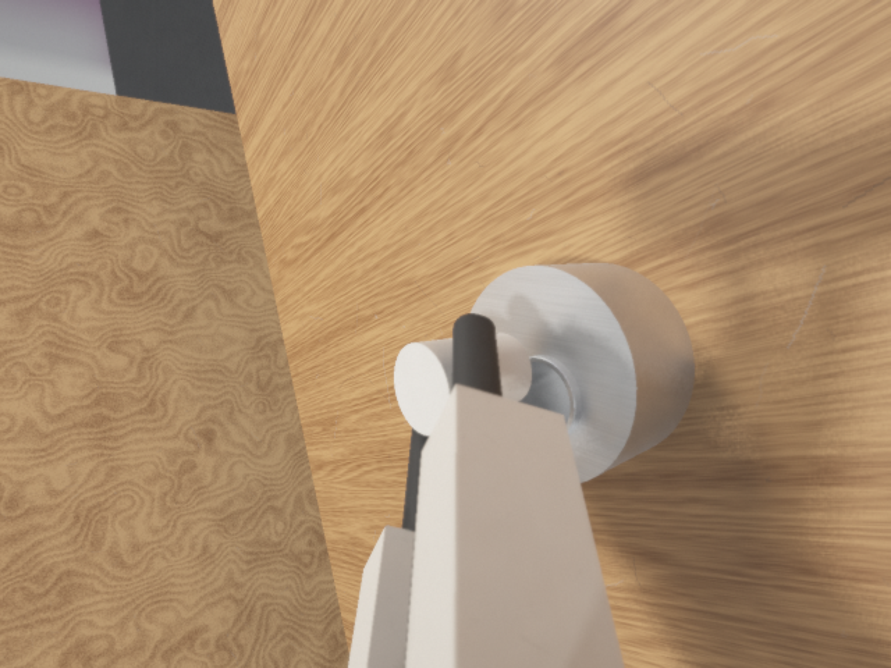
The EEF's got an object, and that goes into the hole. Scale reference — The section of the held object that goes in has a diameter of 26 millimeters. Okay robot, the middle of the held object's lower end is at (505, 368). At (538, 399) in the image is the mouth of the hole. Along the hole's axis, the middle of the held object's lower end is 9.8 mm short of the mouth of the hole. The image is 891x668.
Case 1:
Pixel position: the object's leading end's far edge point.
(483, 375)
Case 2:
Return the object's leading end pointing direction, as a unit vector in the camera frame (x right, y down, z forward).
[0.77, -0.12, 0.63]
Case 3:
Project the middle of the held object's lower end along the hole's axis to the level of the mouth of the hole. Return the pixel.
(524, 363)
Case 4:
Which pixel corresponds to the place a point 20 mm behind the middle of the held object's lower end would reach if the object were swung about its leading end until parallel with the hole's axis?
(461, 378)
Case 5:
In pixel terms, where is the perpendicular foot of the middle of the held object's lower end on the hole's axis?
(519, 405)
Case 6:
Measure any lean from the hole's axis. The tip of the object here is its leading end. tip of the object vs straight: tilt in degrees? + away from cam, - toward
-1.6°
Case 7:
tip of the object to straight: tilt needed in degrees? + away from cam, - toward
+1.6°
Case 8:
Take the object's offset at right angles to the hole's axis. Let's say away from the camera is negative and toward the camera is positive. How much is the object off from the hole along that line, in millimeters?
-1.5 mm
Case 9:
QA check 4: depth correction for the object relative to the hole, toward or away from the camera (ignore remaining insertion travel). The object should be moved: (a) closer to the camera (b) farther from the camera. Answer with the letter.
a
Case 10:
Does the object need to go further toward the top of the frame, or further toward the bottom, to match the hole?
Further toward the bottom
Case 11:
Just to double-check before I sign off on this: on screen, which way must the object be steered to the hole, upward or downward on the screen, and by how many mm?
Downward, 13.2 mm
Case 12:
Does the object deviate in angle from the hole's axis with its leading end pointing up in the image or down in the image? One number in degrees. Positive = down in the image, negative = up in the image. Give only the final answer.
-0.5
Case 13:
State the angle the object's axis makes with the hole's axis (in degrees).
1.6
